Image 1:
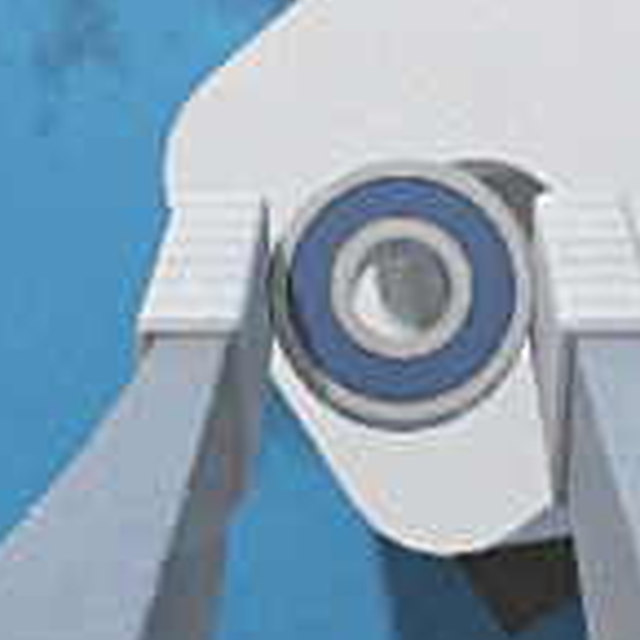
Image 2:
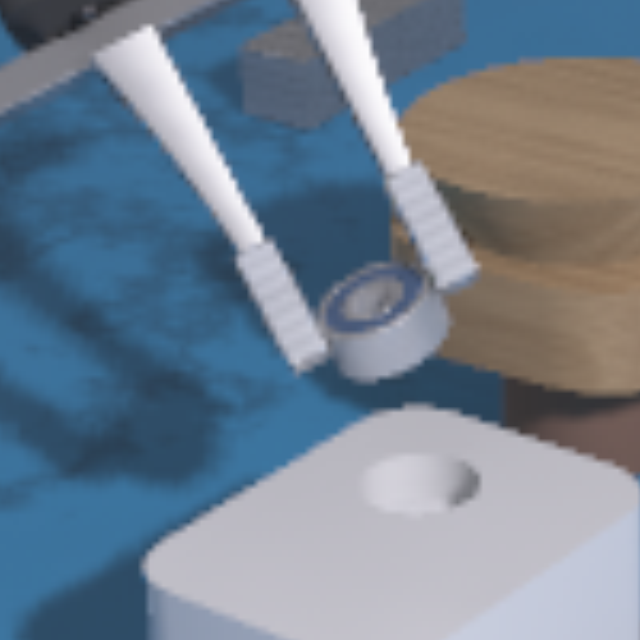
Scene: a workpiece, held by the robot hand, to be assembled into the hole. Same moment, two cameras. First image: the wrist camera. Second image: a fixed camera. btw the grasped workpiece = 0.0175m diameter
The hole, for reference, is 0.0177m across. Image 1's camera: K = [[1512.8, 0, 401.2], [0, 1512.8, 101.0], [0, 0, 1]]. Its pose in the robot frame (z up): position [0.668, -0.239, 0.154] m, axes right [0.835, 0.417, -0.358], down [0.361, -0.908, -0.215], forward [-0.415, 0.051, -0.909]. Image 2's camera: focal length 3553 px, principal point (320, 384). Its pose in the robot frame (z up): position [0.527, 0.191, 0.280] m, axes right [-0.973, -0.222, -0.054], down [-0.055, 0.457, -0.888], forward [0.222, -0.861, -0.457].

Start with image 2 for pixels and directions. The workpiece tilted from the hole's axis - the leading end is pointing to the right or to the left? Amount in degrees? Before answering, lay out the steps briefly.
Leading end at (392, 339)
10 mm back along its center line: (365, 285)
If it were straight, that would be at (389, 275)
The difference has a component of 24.1 px to the left
At about 7.15 px/mm, that's 24.1 / 7.15 = 3.4 mm
Its rear end leans asin(3.4 / 10) = 20° that way, so its leading end points to the right
=> Right, 20 deg
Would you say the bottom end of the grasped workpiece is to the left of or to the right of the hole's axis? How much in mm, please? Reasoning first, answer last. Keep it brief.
Leading end at (392, 339), hole at (419, 483)
Gap along the axis ≈ 20.7 mm
Pushed straight in, it lands at (399, 468)
Its miss has a component of 19.3 px to the left
Scale that way ≈ 6.98 px/mm
Offset = 19.3 / 6.98 = 2.8 mm
=> Left, 2.8 mm
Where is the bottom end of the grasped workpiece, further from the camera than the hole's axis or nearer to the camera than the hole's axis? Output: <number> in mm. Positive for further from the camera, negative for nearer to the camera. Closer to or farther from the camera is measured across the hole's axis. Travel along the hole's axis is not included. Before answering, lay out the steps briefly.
Image 2: leading end at (392, 339), hole at (419, 483)
Image 1: leading end at (401, 304), hole at (473, 263)
Let g be the gap along the axis, d the offset away from image 2's camera, and s the offset to the right in image 2
s ≈ -2.8 mm
In image 2 it looks 20.5 mm out along the axis: 0.88 g + 0.48 d = 20.5
In image 1 it looks 4.4 mm across the axis (down is positive): 0.99 d + 0.15 s = 4.4
Solving: g = 20.6 mm, d = 4.9 mm
=> +4.9
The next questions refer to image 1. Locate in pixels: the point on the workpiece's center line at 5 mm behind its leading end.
(401, 293)
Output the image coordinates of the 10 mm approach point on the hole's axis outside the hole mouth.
(432, 247)
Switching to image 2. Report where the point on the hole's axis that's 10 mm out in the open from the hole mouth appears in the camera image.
(416, 421)
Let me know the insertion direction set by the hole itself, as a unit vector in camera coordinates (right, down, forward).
[0.05, 0.89, 0.46]
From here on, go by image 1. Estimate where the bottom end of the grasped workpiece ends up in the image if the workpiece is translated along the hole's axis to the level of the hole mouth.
(492, 327)
